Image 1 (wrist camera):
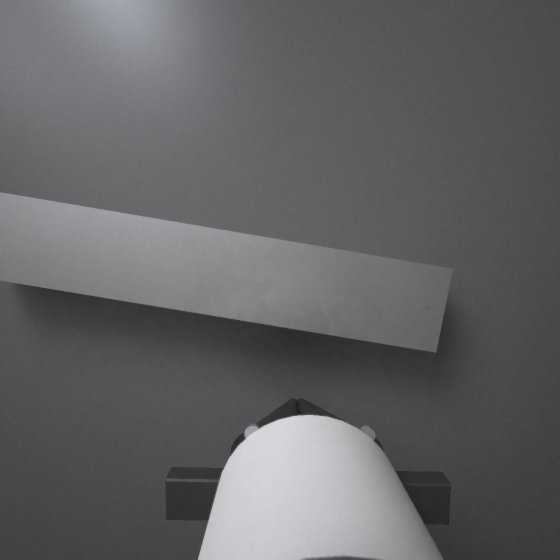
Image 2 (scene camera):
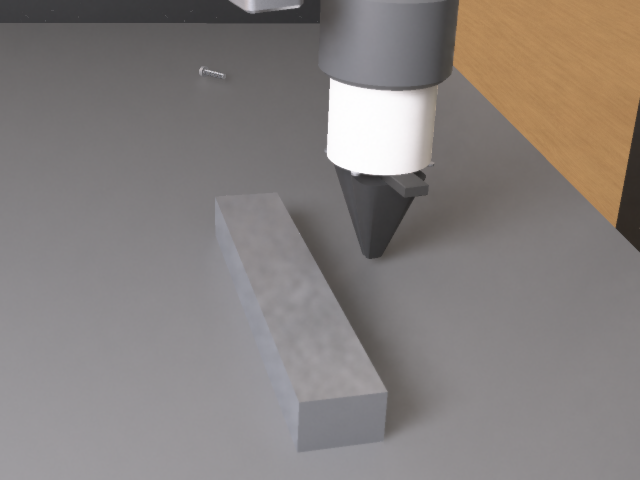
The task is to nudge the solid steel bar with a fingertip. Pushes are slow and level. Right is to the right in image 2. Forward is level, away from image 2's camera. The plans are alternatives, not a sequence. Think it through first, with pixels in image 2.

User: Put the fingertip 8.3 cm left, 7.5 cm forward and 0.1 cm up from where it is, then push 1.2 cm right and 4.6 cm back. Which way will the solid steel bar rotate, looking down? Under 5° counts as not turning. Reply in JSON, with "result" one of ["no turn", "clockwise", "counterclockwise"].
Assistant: Center of mass: [285, 298]
Path: [233, 196] to [248, 228]
The line of the push goes through the center of mass.
That leaves almost no lever to turn it.
Answer: {"result": "no turn"}

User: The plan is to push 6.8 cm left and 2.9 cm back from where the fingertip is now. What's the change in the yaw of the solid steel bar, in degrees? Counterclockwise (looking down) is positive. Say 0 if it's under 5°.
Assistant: Center of mass: [285, 298]
Path: [371, 256] to [246, 276]
Looking along the push, its line passes 4.2 cm right of the center of mass.
Pushing on the right turns it counterclockwise.
Answer: 19

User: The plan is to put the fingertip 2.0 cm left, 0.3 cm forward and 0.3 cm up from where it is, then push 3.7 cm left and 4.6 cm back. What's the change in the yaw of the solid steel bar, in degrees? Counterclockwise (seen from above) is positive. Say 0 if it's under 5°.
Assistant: Center of mass: [285, 298]
Path: [336, 247] to [265, 284]
Looking along the push, its line passes 2.2 cm right of the center of mass.
Pushing on the right turns it counterclockwise.
Answer: 16

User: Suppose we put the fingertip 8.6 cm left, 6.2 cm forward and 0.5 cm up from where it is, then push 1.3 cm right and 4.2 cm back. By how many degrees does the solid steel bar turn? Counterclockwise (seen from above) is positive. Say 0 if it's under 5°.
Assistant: Center of mass: [285, 298]
Path: [227, 198] to [243, 227]
The line of the push goes through the center of mass.
That leaves almost no lever to turn it.
Answer: 0

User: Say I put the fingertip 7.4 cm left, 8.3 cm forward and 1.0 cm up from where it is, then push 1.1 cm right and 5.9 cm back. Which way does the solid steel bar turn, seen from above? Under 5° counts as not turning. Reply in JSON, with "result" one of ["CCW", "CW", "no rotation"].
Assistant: Center of mass: [285, 298]
Path: [247, 179] to [260, 218]
The line of the push goes through the center of mass.
That leaves almost no lever to turn it.
Answer: {"result": "no rotation"}

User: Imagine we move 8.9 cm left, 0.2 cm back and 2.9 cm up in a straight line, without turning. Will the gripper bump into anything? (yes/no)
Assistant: Path of the gripper's tip: [371, 256] to [210, 204]
Height above the table: 0.5 cm to 3.3 cm
After 4.0 cm, a finger hits the solid steel bar at [291, 220].
Answer: yes
